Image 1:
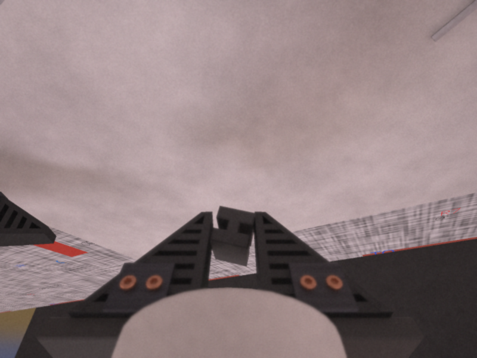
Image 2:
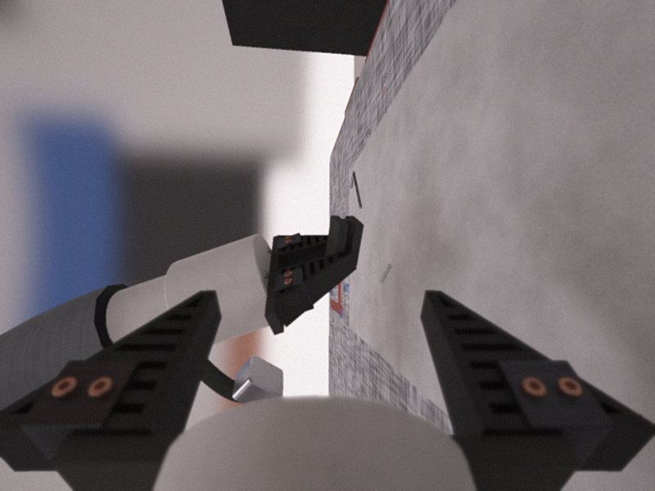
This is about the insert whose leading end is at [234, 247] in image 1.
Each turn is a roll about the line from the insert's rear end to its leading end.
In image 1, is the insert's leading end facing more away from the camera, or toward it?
away
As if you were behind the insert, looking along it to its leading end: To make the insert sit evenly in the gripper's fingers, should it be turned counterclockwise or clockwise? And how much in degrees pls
counterclockwise, 13°
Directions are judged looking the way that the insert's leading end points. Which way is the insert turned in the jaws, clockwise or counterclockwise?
clockwise
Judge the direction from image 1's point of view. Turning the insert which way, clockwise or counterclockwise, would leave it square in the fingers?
counterclockwise
